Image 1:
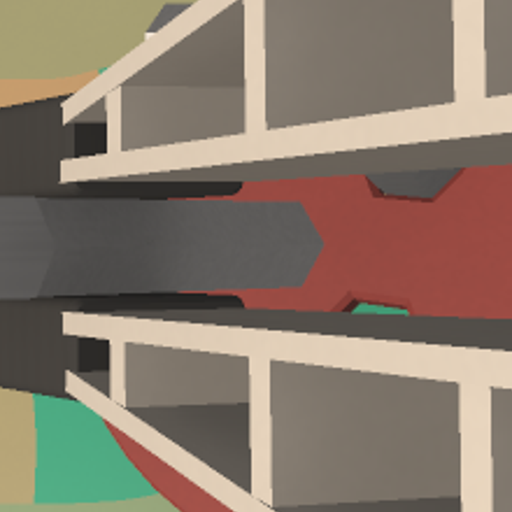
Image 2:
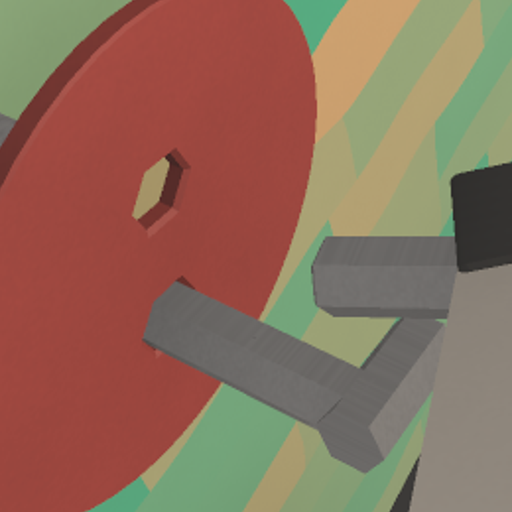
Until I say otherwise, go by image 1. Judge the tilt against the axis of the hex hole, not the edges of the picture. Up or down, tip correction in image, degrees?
Down 11°
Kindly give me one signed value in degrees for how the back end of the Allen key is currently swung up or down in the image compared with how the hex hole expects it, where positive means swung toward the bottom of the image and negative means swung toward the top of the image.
+11°
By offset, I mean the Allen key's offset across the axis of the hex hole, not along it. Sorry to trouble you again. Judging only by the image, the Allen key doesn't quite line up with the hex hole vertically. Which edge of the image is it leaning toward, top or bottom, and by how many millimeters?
Top, 4.3 mm
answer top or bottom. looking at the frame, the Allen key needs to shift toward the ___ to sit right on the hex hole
bottom
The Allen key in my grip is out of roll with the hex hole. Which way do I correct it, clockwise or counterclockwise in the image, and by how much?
Clockwise, by 6°.
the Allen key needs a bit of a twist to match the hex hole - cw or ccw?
cw
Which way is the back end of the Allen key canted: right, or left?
It's canted left.
